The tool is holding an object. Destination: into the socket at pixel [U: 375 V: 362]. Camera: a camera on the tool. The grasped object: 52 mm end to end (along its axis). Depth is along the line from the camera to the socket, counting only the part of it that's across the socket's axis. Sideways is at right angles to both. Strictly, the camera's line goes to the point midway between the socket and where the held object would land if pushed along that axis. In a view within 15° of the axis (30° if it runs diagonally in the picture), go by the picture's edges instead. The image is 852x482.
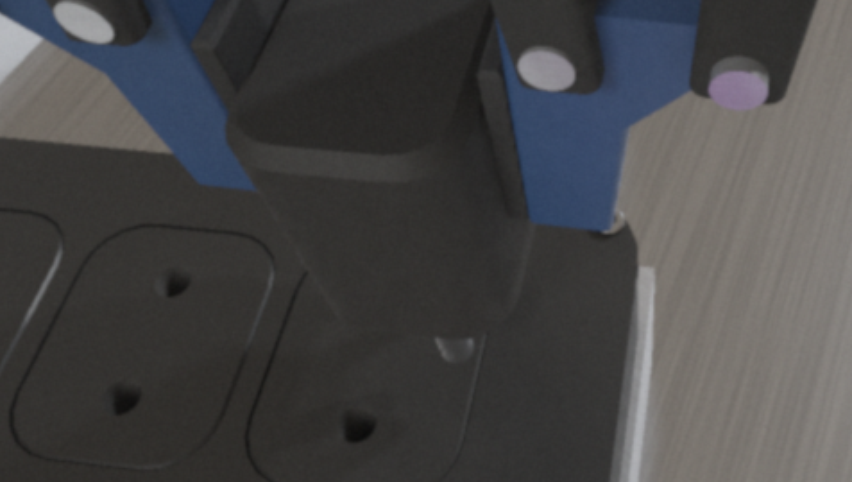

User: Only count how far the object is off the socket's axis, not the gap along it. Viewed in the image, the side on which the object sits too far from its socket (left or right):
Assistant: Right
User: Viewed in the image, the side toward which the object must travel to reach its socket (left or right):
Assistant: Left
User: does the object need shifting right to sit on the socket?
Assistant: no
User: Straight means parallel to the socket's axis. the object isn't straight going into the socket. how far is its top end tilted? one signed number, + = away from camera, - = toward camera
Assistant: +2°
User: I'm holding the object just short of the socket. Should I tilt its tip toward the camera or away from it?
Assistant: Away from the camera.
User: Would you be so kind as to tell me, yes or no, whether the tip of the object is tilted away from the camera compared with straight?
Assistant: No
